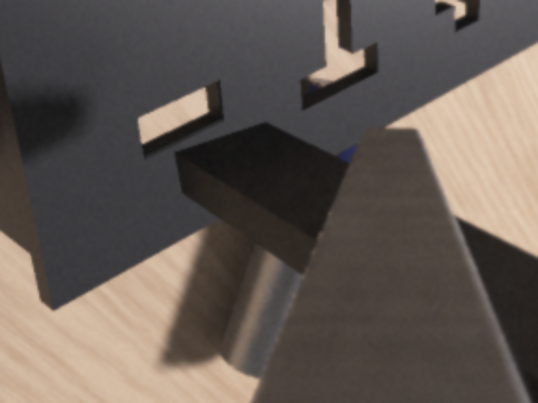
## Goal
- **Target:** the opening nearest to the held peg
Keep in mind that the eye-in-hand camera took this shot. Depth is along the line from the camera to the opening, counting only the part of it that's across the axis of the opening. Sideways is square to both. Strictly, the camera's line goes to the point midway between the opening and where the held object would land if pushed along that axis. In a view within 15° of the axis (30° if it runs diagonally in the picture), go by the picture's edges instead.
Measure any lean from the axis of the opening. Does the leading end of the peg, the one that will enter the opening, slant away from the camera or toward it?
away
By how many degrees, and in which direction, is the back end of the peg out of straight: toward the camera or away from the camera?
16°, toward the camera
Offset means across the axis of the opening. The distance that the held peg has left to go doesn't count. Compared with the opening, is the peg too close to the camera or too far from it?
Too close
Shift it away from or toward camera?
Away
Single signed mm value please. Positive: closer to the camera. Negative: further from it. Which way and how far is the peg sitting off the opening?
5
